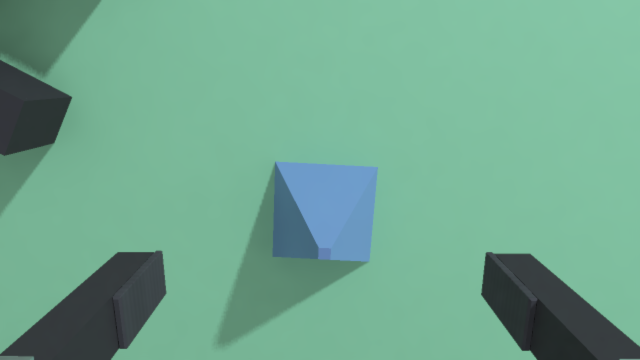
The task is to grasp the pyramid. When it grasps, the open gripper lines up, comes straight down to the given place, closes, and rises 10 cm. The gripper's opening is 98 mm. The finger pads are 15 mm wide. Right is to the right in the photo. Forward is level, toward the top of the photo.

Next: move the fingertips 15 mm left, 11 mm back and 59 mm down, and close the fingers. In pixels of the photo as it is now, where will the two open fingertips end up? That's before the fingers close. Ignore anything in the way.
(181, 234) and (397, 235)

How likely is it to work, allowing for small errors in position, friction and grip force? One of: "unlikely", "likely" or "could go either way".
likely

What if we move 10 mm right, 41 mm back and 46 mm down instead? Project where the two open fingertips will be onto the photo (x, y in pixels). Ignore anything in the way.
(234, 310) and (457, 311)

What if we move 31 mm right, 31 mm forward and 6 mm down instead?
(266, 169) and (589, 170)

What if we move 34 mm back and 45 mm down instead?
(210, 295) and (436, 296)

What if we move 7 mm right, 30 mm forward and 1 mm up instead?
(180, 178) and (518, 179)

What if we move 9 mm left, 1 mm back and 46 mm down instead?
(184, 222) and (420, 223)

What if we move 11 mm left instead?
(129, 272) and (446, 274)
